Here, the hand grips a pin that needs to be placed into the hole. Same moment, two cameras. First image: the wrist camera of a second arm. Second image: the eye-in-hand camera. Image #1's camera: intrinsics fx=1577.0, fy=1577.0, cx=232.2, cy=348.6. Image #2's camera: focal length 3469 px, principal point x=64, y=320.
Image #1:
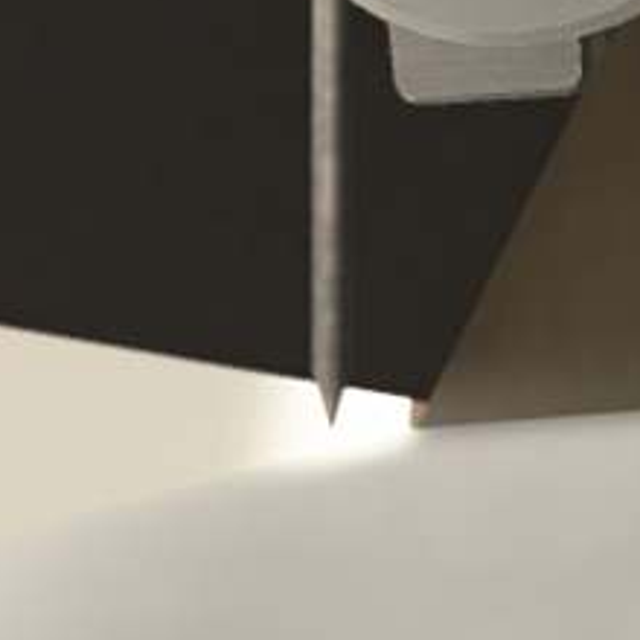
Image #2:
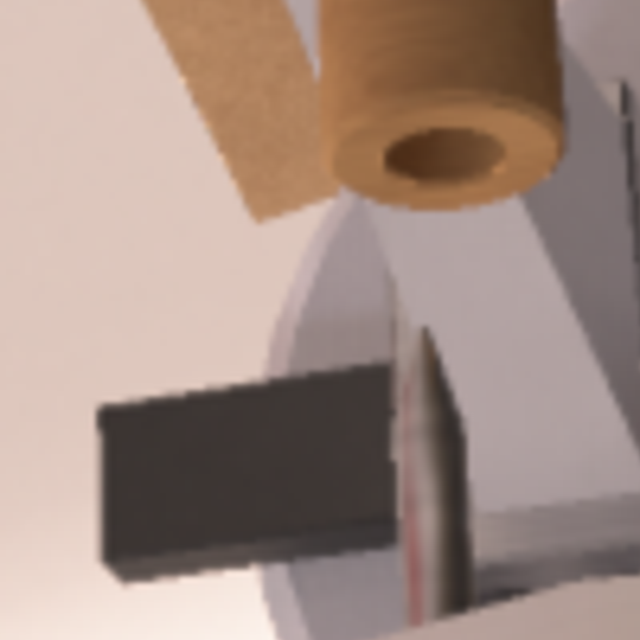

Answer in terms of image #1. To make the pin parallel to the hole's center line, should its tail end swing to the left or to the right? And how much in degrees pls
0°
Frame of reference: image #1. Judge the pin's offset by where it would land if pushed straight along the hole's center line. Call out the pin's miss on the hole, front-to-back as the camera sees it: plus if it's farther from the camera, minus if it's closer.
-2.8 mm
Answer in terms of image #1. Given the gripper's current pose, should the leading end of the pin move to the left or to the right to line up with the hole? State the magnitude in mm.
1.7 mm right
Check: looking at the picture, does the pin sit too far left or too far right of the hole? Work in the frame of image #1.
Too far left
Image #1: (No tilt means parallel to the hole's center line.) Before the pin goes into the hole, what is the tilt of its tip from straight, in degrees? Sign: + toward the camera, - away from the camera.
-3°
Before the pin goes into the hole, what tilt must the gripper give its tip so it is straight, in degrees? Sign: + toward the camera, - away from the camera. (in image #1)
+3°
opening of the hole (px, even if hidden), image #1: x=353, y=504
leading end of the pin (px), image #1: x=331, y=429
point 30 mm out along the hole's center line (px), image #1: x=354, y=133
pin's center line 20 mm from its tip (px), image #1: x=331, y=175
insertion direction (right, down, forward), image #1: [-0.01, 1.00, -0.02]
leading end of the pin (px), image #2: x=423, y=326
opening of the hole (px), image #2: x=444, y=159
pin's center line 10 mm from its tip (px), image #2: x=437, y=558
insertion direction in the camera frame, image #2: [0.00, -0.90, 0.43]
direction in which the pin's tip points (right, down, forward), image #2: [-0.02, -0.92, 0.38]
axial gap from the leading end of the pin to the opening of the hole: 6.1 mm
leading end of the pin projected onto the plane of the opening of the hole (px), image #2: x=416, y=195
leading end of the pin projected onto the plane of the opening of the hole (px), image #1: x=331, y=506
